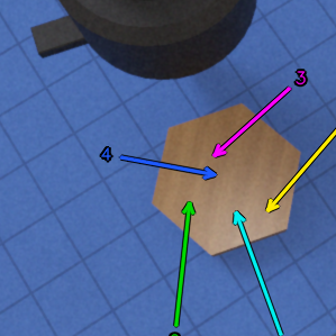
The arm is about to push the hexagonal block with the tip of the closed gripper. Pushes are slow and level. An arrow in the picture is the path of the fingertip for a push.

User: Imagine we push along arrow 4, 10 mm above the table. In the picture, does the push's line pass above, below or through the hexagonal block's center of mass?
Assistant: Through it

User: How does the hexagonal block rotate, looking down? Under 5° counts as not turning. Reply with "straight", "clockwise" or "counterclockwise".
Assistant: straight
